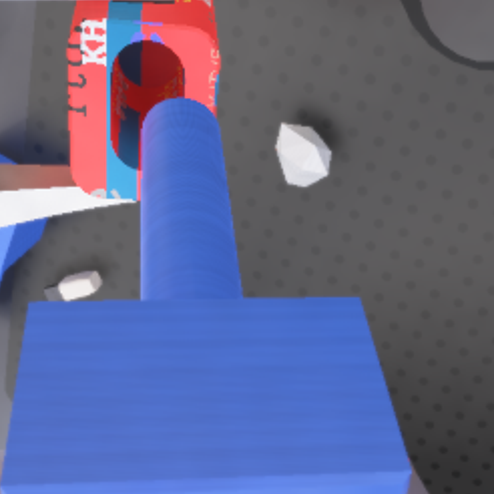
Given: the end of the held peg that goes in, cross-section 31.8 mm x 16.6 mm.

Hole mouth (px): (147, 109)
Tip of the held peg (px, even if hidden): (181, 166)
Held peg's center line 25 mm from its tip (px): (185, 226)
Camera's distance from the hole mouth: 23.5 cm
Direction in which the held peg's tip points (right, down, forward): [-0.10, -0.67, 0.74]
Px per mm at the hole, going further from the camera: 4.0
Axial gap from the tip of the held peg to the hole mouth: 29.5 mm
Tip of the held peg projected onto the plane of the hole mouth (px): (179, 109)
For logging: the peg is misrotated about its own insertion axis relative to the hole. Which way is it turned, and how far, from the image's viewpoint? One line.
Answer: counterclockwise 3.8 degrees
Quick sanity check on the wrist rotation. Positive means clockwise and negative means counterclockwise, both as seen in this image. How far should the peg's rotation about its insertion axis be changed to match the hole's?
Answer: 3.8°
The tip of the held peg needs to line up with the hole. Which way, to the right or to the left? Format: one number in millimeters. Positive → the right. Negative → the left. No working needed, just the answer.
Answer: -7.6
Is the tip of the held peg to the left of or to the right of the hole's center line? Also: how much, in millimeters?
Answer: 7.6 mm right
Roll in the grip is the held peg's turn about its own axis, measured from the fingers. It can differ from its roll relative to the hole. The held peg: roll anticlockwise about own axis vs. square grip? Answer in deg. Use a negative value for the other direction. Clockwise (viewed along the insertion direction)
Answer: -1.5
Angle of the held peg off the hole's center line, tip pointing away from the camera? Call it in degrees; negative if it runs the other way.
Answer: -0.3
